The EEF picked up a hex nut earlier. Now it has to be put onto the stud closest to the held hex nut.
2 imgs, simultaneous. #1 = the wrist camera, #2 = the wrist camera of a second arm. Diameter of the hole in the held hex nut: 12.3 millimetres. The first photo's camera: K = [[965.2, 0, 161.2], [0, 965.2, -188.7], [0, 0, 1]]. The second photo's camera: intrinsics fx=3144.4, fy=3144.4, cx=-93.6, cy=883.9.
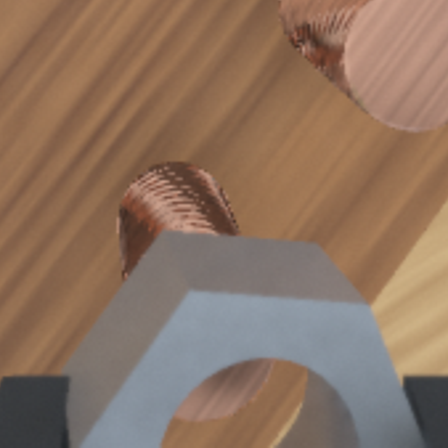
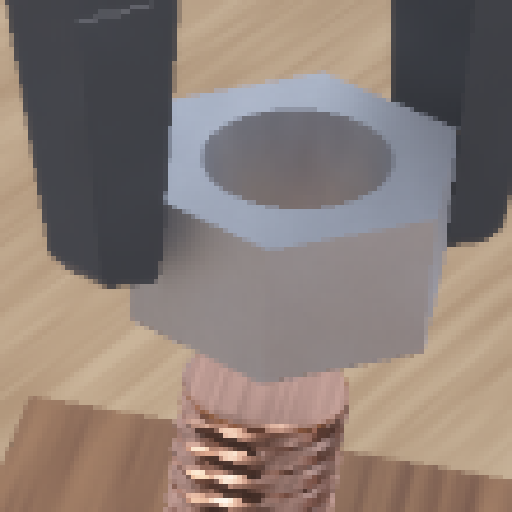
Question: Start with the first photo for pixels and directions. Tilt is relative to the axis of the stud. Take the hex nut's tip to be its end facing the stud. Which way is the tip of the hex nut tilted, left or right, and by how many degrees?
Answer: Left, 5.3 degrees
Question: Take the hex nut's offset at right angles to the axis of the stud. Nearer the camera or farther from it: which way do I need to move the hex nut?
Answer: Farther from it.
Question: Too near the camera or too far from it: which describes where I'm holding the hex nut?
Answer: Too near the camera.
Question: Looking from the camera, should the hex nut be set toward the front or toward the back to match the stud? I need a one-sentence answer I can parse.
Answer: It should be set toward the back.
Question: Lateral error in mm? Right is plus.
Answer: 0.7 mm
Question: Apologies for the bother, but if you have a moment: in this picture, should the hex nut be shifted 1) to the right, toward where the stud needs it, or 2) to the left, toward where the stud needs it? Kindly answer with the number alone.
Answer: 2
